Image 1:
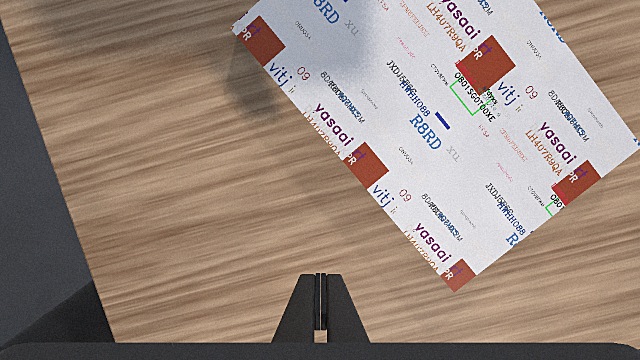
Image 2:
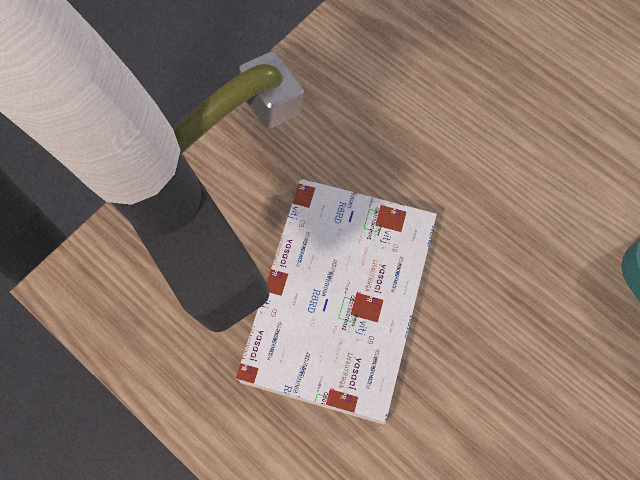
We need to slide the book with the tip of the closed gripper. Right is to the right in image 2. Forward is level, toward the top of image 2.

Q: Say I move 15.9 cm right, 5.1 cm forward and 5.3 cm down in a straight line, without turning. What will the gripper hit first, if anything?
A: Nothing
